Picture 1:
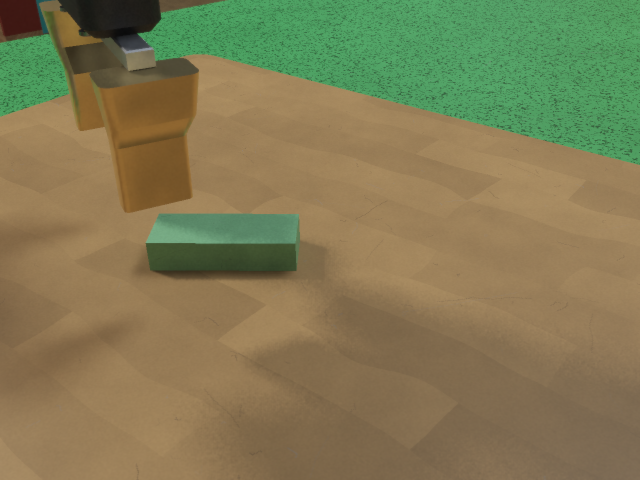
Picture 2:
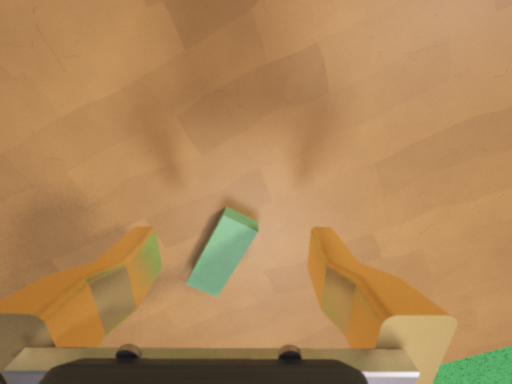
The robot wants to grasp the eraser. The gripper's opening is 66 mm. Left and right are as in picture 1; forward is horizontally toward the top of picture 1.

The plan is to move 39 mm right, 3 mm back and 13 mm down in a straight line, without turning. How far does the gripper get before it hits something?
All the way
